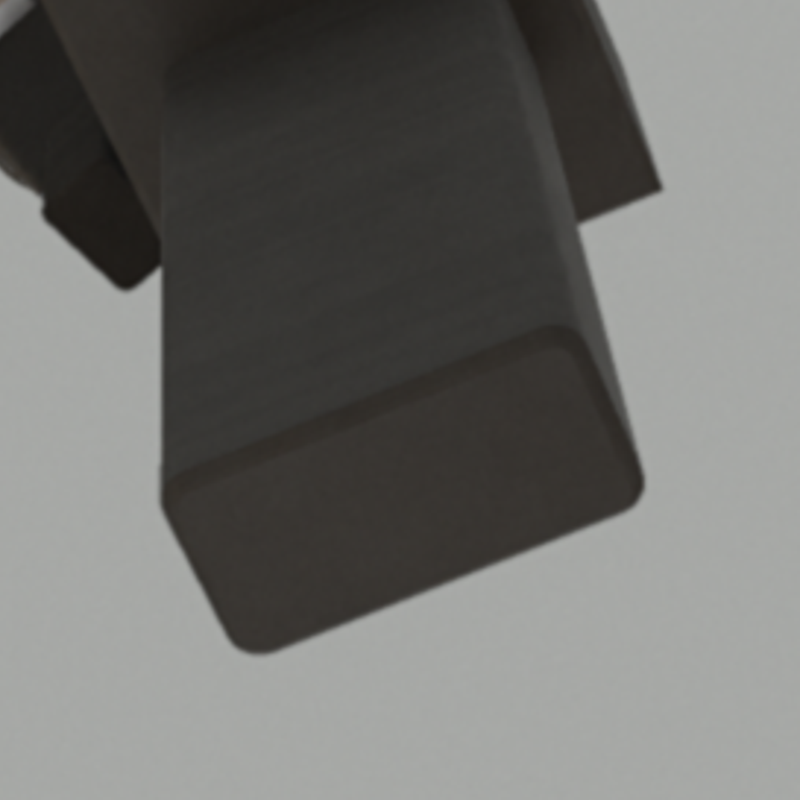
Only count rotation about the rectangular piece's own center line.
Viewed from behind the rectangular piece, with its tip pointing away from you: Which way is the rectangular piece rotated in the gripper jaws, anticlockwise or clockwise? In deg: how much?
19° anticlockwise
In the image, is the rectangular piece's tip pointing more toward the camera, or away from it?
toward
